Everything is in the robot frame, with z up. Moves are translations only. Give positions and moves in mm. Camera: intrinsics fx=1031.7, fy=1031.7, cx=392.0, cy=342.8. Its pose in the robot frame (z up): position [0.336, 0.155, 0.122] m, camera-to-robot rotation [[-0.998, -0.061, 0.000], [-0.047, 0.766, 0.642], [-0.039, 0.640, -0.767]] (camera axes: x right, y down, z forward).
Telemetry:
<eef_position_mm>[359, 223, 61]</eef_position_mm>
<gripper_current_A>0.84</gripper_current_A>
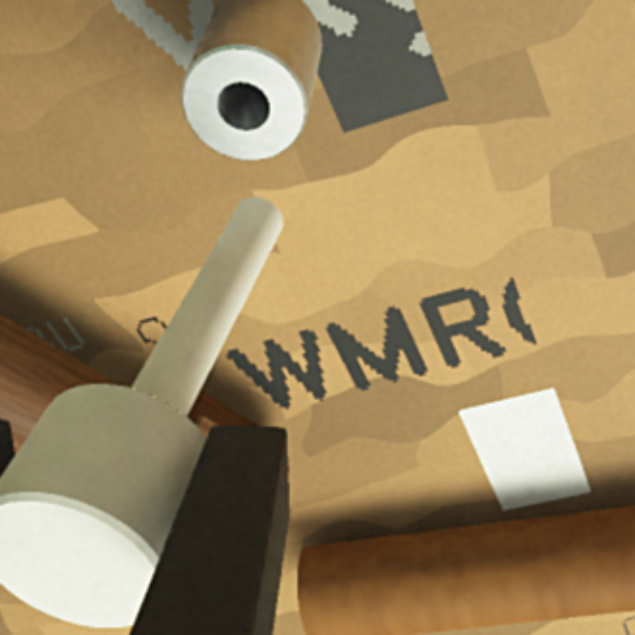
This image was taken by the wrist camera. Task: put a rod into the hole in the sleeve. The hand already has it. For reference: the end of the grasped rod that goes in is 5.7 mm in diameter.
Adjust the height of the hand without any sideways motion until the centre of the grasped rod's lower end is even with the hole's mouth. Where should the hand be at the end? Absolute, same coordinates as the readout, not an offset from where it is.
[359, 223, 59]
